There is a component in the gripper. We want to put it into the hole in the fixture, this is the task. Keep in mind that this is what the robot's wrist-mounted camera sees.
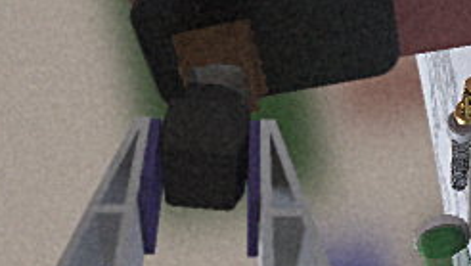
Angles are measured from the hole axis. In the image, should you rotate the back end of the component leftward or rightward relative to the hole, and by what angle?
Rightward, 5°
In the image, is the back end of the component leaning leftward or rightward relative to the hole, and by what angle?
Leftward, 5°
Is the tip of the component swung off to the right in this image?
Yes.
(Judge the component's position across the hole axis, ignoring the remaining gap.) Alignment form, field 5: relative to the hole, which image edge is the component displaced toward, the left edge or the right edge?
Left edge
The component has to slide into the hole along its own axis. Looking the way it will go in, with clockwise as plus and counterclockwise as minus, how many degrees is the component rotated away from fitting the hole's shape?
+15°
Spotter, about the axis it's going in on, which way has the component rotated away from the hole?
Clockwise
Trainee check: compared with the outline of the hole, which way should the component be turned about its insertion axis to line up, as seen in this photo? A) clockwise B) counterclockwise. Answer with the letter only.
B
